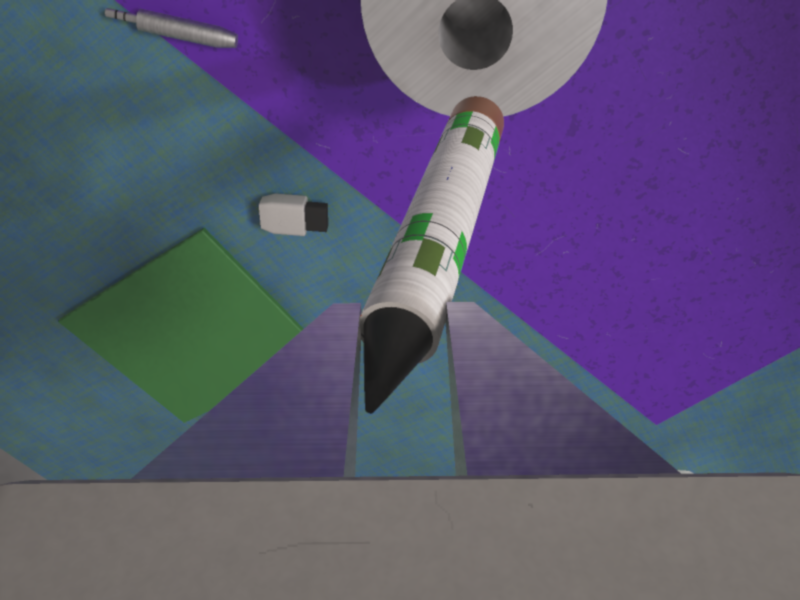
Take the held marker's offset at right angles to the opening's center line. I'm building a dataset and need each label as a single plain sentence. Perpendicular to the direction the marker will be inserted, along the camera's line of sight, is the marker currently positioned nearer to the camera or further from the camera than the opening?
It is positioned further from the camera.

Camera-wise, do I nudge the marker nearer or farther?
nearer

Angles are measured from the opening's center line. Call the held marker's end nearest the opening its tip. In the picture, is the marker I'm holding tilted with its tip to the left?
No
